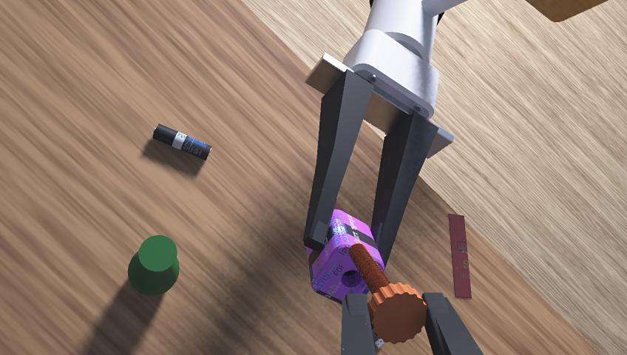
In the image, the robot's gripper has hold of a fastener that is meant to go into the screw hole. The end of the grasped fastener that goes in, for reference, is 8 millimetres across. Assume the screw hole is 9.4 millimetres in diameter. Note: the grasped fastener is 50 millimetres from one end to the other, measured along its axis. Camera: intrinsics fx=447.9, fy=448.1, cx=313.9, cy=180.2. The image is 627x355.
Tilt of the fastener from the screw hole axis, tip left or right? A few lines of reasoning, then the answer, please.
Tip at (357, 250)
50 mm back along its center line: (399, 318)
If it were straight, that would be at (382, 330)
The difference has a component of 20.3 px right
At about 3.1 px/mm, that's 20.3 / 3.1 = 6.5 mm
Its tail end leans asin(6.5 / 50) = 7° that way, so its tip points left
So: Left

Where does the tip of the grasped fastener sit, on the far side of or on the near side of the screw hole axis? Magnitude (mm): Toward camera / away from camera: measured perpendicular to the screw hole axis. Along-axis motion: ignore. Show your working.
Tip at (357, 250), screw hole at (352, 281)
Gap along the axis ≈ 6.1 mm
Pushed straight in, it lands at (354, 243)
Its miss has a component of 35.5 px to the near side
Scale that way ≈ 1.9 px/mm
Offset = 35.5 / 1.9 = 18.7 mm
So: Near side, 18.7 mm

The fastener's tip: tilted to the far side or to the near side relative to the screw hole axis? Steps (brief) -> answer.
Tip at (357, 250)
50 mm back along its center line: (399, 318)
If it were straight, that would be at (382, 330)
The difference has a component of 6.4 px to the near side
At about 2.44 px/mm, that's 6.4 / 2.44 = 2.6 mm
Its tail end leans asin(2.6 / 50) = 3° that way, so its tip points to the far side
So: Far side

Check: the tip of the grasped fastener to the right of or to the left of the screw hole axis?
Right

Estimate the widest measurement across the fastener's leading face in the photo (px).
18 px

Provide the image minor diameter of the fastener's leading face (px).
16 px

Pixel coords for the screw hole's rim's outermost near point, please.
(349, 272)

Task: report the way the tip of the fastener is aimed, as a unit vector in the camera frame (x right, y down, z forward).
[-0.19, -0.29, 0.94]
